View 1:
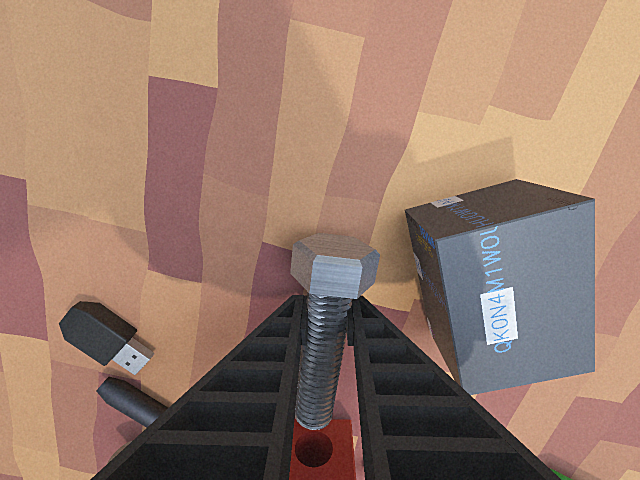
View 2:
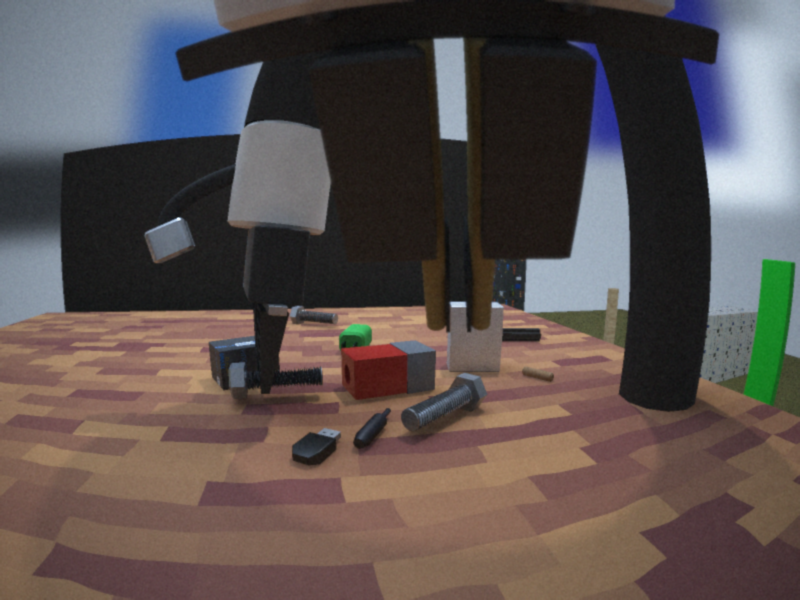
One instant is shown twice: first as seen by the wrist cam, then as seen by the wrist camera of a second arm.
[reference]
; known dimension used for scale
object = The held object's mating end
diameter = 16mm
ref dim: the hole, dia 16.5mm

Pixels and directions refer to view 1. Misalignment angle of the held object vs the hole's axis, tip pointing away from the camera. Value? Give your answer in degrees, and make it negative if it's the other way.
0
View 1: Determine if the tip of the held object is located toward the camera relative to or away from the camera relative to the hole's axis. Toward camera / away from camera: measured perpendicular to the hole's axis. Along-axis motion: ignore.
Toward
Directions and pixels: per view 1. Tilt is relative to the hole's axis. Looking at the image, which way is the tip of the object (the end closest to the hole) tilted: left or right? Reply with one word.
left
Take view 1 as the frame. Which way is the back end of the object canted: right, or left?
It's canted right.
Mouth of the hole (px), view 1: (313, 448)
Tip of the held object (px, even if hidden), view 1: (312, 413)
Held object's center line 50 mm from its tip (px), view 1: (328, 306)
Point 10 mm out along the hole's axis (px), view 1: (313, 430)
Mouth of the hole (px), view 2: (347, 374)
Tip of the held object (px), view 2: (321, 375)
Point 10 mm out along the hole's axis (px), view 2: (335, 375)
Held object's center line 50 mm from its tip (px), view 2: (259, 379)
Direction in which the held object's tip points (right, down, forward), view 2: [0.96, -0.04, 0.29]
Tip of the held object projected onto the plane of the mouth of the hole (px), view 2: (347, 373)
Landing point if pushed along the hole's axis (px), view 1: (313, 450)
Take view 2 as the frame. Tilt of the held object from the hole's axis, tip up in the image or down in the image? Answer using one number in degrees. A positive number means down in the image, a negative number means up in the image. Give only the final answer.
2
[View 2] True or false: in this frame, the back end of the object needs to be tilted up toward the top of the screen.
False
